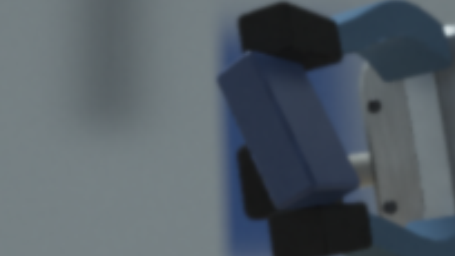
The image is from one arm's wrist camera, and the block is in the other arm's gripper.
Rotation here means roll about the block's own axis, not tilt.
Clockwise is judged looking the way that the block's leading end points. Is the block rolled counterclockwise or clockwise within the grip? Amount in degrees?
clockwise, 19 degrees
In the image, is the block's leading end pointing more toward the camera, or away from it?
toward
